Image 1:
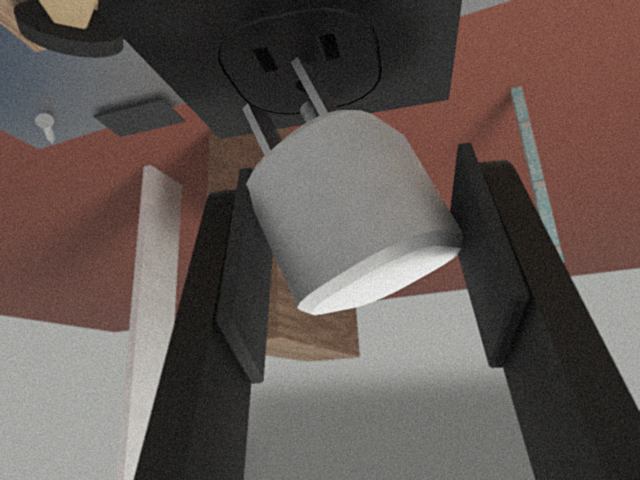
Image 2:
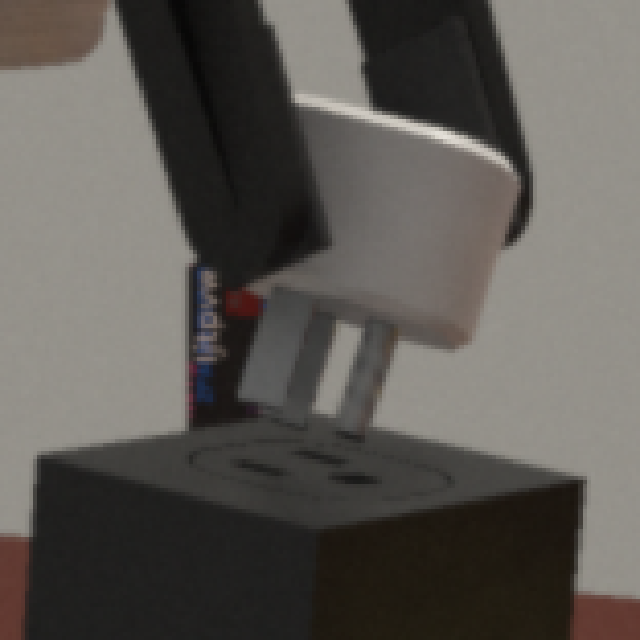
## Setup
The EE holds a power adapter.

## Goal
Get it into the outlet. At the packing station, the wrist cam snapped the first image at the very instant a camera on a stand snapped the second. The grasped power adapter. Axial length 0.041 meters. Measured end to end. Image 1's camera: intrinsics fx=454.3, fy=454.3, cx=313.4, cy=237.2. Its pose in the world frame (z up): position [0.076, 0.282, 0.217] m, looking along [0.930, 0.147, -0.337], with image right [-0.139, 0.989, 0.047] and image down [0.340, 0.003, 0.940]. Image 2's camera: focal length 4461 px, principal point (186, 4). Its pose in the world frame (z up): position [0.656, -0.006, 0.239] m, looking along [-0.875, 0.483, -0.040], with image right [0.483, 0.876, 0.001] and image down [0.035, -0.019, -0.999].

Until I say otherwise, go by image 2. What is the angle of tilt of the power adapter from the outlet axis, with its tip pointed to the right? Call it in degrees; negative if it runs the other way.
-13

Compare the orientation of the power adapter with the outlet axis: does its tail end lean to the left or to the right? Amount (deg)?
right, 13 degrees

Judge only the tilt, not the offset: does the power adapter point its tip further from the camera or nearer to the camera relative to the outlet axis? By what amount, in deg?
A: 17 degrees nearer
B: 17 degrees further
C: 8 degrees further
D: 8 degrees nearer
A

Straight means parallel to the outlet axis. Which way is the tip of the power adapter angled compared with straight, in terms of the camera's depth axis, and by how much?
Toward the camera, 17°

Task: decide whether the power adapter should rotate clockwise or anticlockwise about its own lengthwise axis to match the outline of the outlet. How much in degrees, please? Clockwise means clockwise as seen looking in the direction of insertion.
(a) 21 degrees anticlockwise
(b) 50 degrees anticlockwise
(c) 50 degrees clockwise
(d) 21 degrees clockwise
d

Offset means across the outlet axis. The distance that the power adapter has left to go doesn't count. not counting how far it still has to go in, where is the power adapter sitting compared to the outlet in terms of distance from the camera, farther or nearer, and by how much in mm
nearer, 1 mm

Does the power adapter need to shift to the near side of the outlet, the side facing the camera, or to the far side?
far
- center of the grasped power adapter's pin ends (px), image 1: (293, 96)
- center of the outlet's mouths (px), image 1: (303, 70)
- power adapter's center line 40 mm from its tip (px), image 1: (388, 275)
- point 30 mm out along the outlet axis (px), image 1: (314, 212)
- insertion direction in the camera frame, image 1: [-0.07, -0.97, 0.24]
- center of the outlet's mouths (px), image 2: (320, 470)
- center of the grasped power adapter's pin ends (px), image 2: (306, 425)
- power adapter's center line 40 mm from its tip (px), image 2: (396, 140)
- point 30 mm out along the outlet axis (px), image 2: (339, 246)
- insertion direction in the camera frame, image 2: [-0.08, 0.99, 0.11]
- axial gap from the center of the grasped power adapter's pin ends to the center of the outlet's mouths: 6 mm
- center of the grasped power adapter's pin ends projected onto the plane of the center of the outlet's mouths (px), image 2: (303, 470)
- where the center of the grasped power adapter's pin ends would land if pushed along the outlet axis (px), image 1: (291, 69)
